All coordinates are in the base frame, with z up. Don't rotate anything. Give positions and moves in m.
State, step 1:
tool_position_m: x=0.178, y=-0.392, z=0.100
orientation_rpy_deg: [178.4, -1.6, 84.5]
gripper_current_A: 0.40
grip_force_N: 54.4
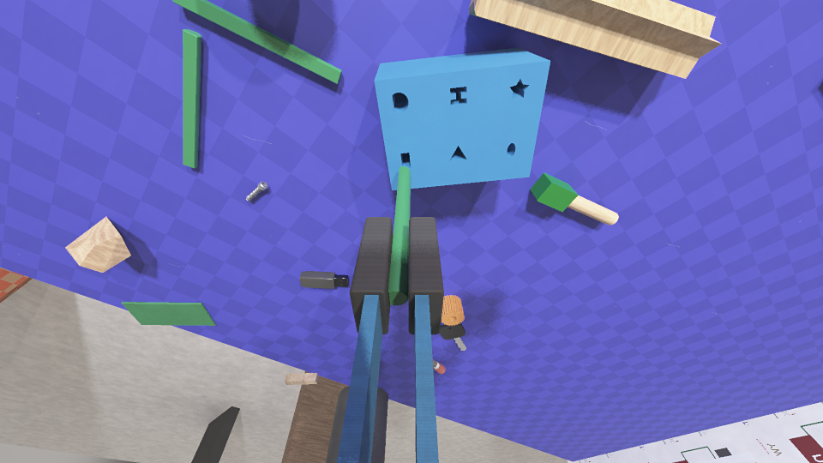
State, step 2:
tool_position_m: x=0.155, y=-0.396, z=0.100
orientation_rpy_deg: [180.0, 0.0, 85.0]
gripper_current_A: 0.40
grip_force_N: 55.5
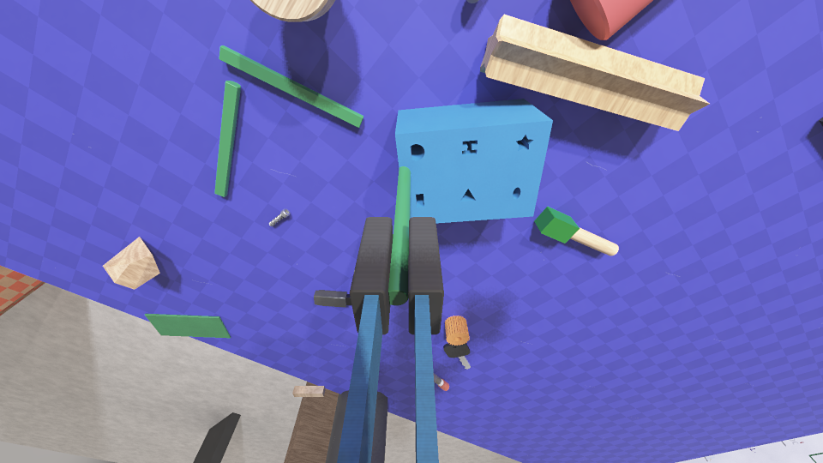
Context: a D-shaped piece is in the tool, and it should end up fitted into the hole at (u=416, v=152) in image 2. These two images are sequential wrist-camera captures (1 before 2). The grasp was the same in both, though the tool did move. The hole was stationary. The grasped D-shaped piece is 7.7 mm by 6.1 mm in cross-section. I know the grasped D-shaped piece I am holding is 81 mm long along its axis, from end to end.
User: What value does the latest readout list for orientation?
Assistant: [180.0, 0.0, 85.0]
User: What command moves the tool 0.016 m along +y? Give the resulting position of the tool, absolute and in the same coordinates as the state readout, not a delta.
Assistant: x=0.155, y=-0.380, z=0.100
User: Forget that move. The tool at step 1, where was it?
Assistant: x=0.178, y=-0.392, z=0.100
